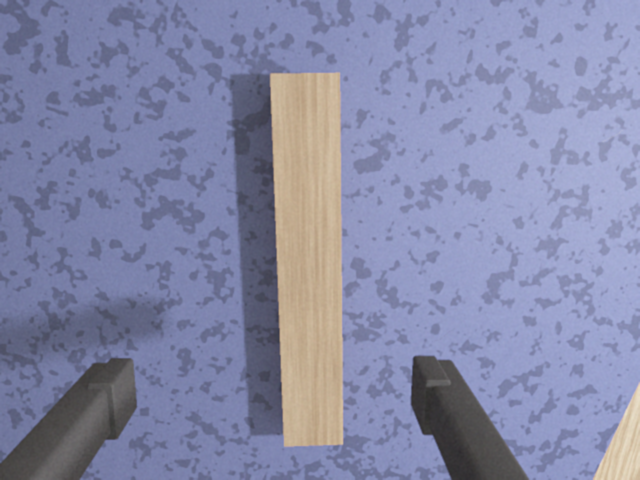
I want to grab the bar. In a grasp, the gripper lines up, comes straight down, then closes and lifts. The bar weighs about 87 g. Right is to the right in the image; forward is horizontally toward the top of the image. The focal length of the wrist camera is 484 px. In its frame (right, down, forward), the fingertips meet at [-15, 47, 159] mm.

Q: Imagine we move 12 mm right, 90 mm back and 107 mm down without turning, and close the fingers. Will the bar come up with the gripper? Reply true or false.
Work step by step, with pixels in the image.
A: Open fingertips: [232, 432] and [386, 430]
Their height above the table: 10 mm
Way in: clear.
The fingers overlap it by 12 mm from their tips.
Width at the pads: 32 mm
Once gripped, the pads press on it head-on.
Weight: about 87 g
Center of mass: [309, 269], 97 mm horizontally from the middle of where it's gripped
The pads can hold that.
Answer: true
